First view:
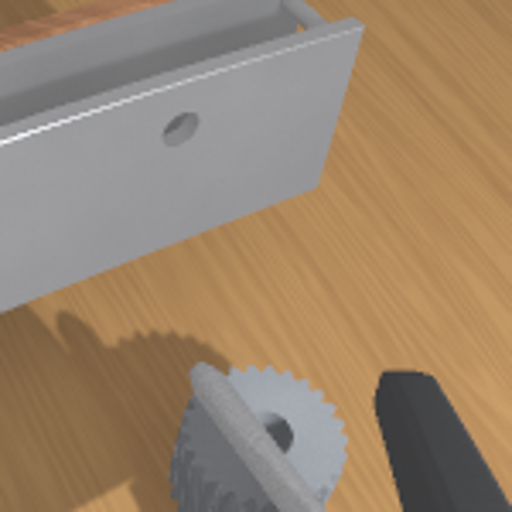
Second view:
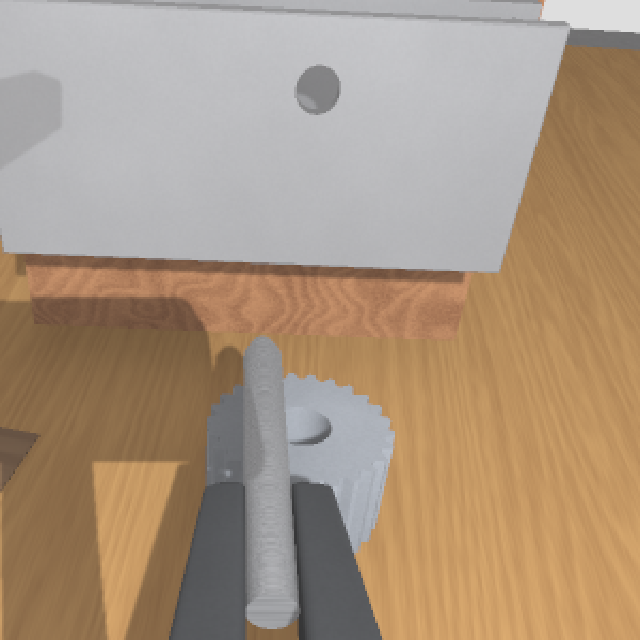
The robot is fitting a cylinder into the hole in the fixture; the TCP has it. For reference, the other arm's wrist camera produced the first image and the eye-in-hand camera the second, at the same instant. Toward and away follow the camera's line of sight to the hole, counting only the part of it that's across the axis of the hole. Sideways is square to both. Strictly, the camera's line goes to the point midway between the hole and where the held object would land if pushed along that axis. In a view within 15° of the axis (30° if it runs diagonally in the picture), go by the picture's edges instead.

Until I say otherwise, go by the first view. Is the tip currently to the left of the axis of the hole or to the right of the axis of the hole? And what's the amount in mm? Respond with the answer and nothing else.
left, 31.6 mm

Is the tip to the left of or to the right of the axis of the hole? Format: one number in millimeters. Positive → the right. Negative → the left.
-31.6

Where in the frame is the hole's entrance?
x=180, y=129

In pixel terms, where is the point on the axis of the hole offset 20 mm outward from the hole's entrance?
x=232, y=187

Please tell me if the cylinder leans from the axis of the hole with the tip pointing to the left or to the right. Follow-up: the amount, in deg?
0°

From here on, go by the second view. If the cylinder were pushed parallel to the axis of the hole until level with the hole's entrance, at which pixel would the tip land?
x=259, y=276

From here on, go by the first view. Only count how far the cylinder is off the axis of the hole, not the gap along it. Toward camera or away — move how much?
31.8 mm toward the camera.

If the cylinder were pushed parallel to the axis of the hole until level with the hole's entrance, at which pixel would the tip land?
x=124, y=272

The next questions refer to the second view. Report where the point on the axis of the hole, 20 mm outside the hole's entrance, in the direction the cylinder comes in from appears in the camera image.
x=325, y=120

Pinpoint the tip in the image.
x=262, y=344

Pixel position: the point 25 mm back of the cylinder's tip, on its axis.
x=264, y=410

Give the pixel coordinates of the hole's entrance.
x=317, y=90

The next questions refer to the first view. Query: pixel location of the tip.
x=197, y=368
